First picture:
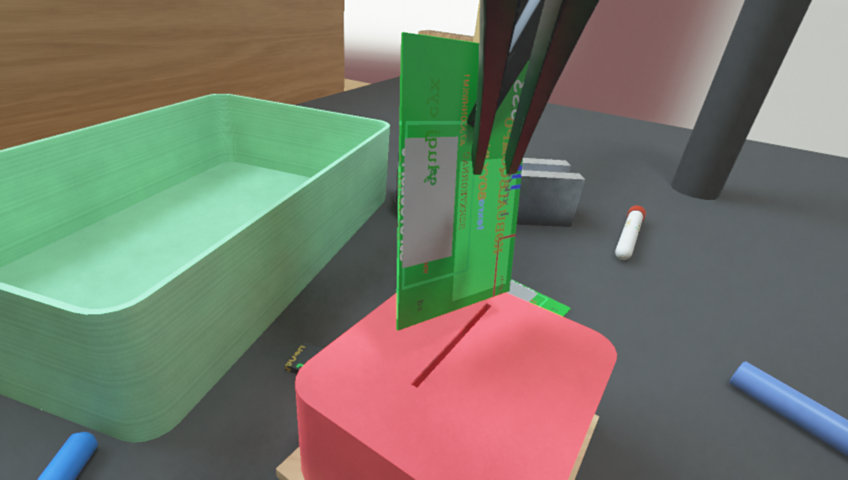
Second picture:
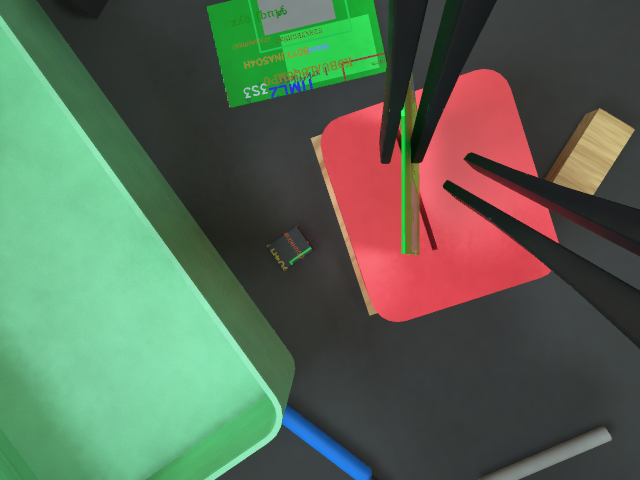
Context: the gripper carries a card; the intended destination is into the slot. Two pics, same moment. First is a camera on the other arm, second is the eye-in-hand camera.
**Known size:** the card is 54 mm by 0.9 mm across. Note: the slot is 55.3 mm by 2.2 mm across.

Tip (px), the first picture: [458, 309]
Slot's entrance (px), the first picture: [456, 339]
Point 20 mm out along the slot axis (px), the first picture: [464, 295]
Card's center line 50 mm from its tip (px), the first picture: [467, 166]
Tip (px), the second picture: [418, 187]
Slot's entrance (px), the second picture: [416, 188]
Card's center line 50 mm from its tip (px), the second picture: [411, 164]
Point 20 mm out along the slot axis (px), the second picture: [424, 186]
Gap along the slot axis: 13 mm
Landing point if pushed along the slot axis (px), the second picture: [412, 189]
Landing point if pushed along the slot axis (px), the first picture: [453, 337]
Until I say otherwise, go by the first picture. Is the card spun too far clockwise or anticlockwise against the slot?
clockwise
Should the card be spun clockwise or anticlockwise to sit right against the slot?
anticlockwise
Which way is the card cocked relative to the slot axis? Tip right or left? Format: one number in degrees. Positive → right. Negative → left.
5.6
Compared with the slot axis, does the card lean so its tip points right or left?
Right
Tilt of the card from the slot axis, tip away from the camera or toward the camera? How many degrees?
Toward, 11.8 degrees
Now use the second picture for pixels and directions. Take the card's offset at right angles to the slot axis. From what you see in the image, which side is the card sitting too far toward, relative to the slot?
The left
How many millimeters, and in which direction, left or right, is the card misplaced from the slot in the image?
1 mm, left
